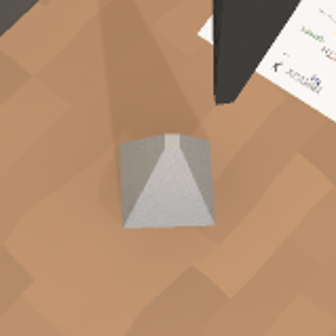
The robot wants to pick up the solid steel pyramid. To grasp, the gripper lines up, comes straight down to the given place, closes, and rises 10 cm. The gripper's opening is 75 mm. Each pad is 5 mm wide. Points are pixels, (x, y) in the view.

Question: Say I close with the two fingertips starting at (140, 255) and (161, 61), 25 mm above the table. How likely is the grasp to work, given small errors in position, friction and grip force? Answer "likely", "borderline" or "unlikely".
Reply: borderline
